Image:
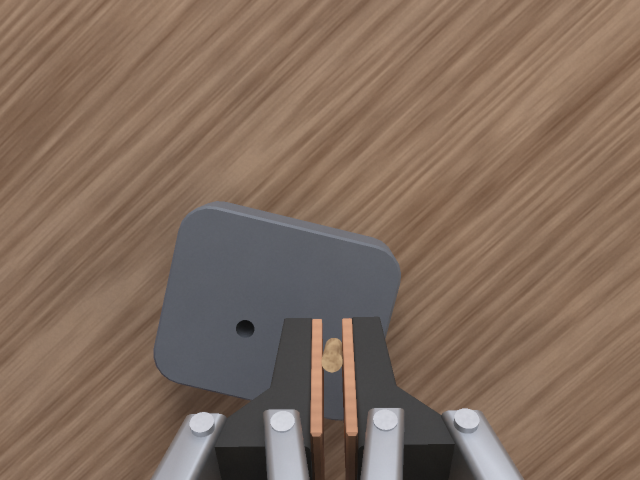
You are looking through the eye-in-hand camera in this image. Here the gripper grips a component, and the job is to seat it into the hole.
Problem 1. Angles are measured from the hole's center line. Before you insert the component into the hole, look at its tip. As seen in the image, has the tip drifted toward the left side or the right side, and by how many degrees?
The right side, 4 degrees

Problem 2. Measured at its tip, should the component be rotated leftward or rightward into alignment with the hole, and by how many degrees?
Leftward, 4°

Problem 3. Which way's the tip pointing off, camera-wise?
Away from the camera.

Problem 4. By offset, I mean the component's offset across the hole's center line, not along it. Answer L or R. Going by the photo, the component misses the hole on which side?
R
